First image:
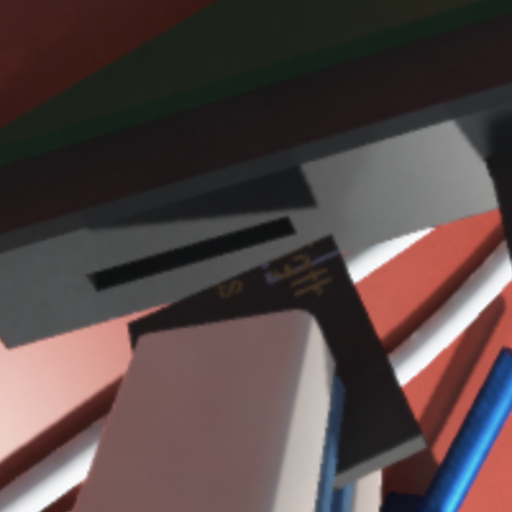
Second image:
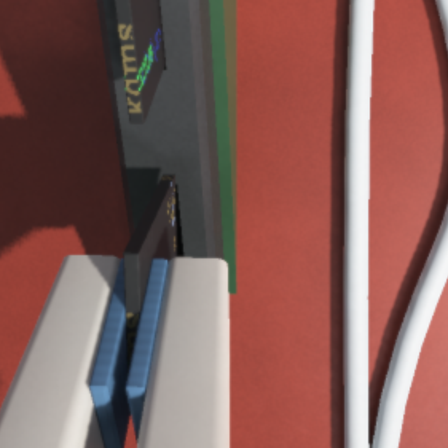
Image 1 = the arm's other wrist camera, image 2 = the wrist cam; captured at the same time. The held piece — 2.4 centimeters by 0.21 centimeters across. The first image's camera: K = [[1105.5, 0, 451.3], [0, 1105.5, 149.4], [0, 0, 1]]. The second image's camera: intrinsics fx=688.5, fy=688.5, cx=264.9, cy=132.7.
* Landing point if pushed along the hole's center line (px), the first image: (236, 244)
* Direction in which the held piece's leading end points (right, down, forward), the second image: [0.03, -0.27, 0.96]
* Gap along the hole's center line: 0.0066 m
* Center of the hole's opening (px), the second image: (175, 237)
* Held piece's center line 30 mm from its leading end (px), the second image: (136, 326)
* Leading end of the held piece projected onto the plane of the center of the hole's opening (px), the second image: (175, 214)
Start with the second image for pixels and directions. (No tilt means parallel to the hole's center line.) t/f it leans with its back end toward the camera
true
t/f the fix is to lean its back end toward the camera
false
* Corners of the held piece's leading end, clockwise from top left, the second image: (163, 174), (175, 174), (177, 296), (165, 296)
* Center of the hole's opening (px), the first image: (191, 254)
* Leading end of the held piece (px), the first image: (233, 283)
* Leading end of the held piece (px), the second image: (170, 236)
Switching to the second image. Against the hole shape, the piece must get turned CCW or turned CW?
CCW
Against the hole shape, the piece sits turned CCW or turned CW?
CW
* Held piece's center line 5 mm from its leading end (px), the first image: (242, 311)
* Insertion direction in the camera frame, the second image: [0.02, -0.50, 0.87]
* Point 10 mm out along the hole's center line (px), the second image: (167, 272)
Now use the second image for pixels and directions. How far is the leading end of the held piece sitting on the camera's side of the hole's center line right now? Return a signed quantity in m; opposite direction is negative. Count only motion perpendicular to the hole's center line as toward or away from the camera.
0.0053
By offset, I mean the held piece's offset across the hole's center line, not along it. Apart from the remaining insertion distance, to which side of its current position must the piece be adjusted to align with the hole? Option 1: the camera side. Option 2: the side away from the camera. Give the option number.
2
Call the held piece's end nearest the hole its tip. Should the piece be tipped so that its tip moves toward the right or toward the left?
Its tip should move toward the left.
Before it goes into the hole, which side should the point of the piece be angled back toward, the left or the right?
It should be angled back toward the left.
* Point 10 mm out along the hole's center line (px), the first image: (183, 315)
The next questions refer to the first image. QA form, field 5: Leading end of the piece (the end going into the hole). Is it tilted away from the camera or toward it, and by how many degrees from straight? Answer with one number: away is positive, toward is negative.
7°
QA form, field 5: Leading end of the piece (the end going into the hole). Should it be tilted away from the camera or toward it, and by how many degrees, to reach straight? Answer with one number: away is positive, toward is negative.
-7°
